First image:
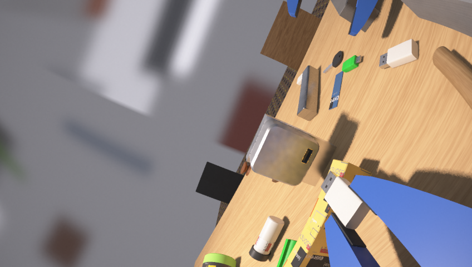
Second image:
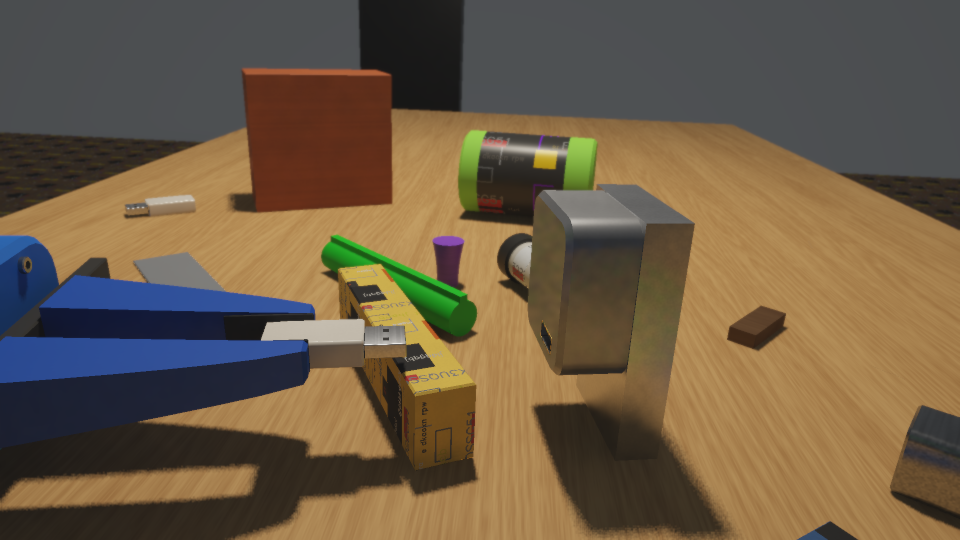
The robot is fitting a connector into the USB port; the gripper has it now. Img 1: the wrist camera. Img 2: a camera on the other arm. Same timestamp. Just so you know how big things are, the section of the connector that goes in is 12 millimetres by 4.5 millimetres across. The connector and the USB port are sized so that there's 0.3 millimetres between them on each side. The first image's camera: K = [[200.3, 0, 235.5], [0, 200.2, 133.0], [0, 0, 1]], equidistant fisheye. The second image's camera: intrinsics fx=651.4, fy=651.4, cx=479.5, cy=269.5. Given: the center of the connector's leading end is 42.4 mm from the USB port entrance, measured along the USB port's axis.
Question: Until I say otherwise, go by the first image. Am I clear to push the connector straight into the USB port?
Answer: Yes. It's lined up and straight, so guide it straight in.
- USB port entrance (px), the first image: (307, 156)
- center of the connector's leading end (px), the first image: (327, 179)
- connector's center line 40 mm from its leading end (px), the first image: (359, 216)
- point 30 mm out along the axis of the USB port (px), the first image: (320, 171)
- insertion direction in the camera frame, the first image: [0.01, -0.25, 0.97]
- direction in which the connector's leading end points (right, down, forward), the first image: [0.01, -0.24, 0.97]
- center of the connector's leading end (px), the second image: (405, 340)
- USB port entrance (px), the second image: (546, 337)
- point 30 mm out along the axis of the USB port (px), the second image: (447, 339)
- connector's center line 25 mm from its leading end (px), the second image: (318, 343)
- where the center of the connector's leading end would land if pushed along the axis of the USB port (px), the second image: (546, 337)
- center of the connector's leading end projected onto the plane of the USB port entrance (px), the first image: (307, 156)
